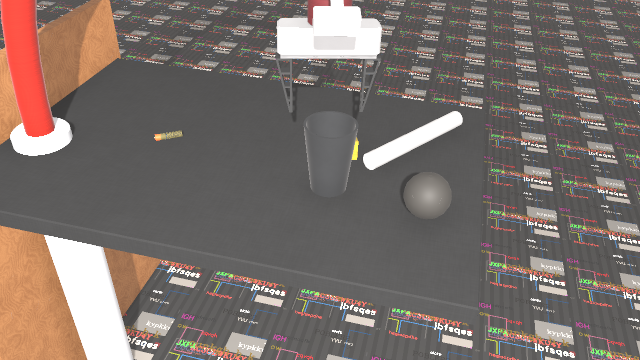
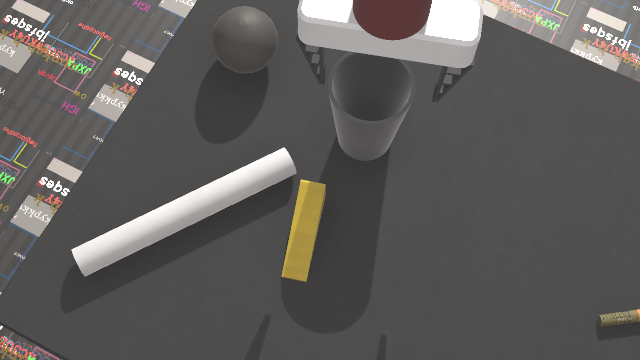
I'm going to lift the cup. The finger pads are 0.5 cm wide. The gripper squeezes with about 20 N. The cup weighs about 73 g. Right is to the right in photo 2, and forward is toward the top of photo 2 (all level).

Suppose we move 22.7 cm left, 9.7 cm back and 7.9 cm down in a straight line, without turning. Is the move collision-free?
No
